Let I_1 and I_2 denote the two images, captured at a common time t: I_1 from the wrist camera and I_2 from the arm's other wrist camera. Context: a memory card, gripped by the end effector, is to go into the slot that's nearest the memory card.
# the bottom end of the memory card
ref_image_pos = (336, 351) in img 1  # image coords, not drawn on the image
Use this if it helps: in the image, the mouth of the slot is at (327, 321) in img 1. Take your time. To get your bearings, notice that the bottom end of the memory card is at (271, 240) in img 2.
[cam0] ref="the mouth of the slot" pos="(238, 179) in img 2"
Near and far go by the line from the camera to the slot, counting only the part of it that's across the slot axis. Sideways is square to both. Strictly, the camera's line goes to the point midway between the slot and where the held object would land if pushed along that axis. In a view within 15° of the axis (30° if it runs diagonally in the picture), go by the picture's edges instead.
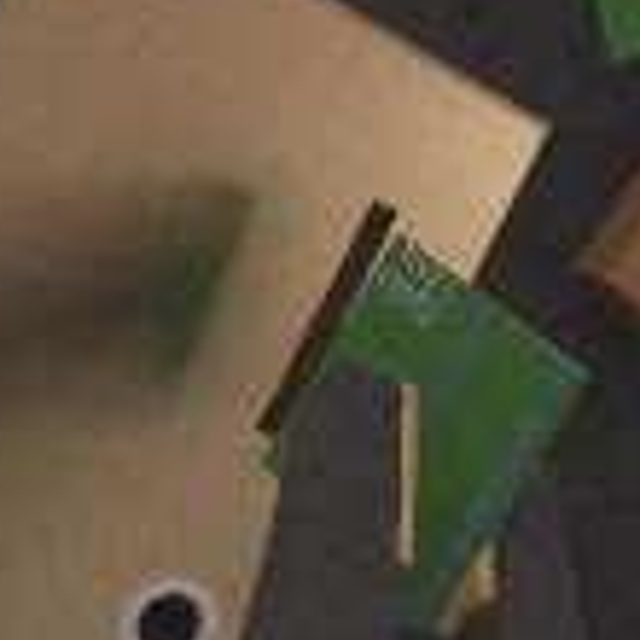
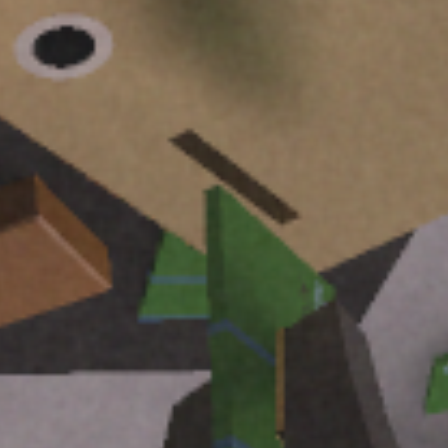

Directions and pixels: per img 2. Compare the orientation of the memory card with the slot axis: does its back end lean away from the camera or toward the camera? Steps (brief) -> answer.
If it were straight, the memory card would be seen about 59° from end-on
It's seen about 53° from end-on
Its back end leans 59 - 53 = 6° toward the camera, so its leading end points away from the camera
So: Toward
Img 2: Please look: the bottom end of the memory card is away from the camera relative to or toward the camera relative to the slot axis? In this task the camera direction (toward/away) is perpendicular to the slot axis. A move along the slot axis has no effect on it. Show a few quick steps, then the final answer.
Img 2: leading end at (271, 240), slot at (238, 179)
Img 1: leading end at (336, 351), slot at (327, 321)
Let g be the gap along the axis, d the offset away from img 2's camera, and s the offset to the right in img 2
s ≈ 2.5 mm
In img 2 it looks 7.4 mm out along the axis: 0.83 g + 0.56 d = 7.4
In img 1 it looks 2.0 mm across the axis (down is positive): -0.91 d - 0.41 s = 2.0
Solving: g = 11.2 mm, d = -3.3 mm
So: Toward
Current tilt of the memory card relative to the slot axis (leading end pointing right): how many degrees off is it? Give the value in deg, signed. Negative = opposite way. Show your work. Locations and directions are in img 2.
Leading end at (271, 240)
10 mm back along its center line: (276, 313)
If it were straight, that would be at (286, 317)
The difference has a component of 8.4 px left
At about 9.19 px/mm, that's 8.4 / 9.19 = 0.9 mm
Its back end leans asin(0.9 / 10) = 5° that way, so its leading end points right
So: 5
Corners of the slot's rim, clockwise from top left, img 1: (374, 198), (399, 211), (280, 442), (254, 430)
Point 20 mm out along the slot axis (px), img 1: (423, 373)
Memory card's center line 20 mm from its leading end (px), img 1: (432, 441)
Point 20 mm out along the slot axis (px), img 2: (264, 326)
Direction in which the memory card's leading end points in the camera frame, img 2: [-0.06, -0.80, 0.60]
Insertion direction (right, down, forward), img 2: [-0.16, -0.84, 0.52]
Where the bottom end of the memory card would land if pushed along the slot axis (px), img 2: (256, 160)
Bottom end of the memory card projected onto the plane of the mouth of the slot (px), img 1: (286, 323)
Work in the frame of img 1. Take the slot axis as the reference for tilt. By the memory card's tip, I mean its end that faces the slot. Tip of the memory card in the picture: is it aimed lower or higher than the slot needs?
higher
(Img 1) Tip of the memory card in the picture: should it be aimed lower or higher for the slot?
lower
